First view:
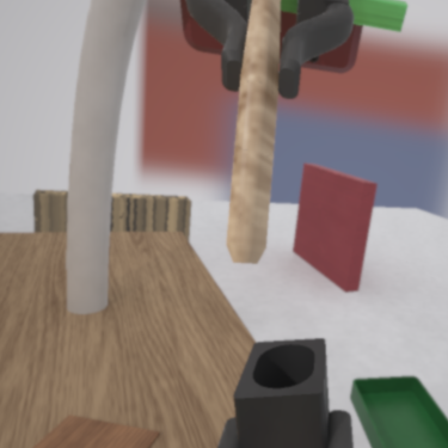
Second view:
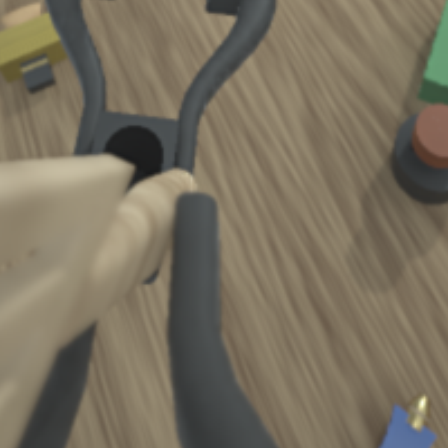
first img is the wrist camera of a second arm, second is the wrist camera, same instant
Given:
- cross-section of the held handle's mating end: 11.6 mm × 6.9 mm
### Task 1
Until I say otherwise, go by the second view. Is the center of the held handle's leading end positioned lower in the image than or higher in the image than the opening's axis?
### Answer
Lower
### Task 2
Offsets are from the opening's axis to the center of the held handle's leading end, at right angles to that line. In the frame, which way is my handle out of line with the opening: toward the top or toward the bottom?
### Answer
bottom
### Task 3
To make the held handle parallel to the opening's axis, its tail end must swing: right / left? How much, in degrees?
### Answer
7.4 degrees right
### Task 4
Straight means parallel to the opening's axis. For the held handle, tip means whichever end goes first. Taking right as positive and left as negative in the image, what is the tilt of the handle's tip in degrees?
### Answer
7.4°
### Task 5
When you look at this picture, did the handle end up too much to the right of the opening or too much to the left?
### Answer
right
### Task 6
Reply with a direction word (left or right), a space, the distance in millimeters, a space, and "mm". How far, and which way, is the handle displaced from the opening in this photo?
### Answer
right 8 mm
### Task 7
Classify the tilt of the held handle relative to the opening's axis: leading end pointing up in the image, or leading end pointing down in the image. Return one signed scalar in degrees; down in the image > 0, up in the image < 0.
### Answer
-16.4
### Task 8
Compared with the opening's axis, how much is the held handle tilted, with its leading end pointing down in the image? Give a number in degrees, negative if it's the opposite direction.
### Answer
-16.4
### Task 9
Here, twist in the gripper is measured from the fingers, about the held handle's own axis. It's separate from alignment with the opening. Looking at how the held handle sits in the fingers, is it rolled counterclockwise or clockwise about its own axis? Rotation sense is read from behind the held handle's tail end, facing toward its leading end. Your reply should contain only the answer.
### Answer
Clockwise
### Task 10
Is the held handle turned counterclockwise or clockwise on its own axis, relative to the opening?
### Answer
Clockwise
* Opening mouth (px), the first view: (284, 364)
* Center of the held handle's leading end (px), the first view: (245, 263)
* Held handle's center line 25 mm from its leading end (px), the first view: (254, 159)
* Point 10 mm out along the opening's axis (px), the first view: (281, 321)
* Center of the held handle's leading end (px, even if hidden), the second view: (173, 202)
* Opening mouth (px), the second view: (131, 167)
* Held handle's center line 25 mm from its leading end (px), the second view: (159, 215)
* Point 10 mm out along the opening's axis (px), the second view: (132, 153)
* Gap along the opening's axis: 20 mm
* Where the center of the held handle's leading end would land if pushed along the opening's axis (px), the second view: (166, 226)
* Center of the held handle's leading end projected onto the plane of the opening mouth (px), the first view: (253, 343)
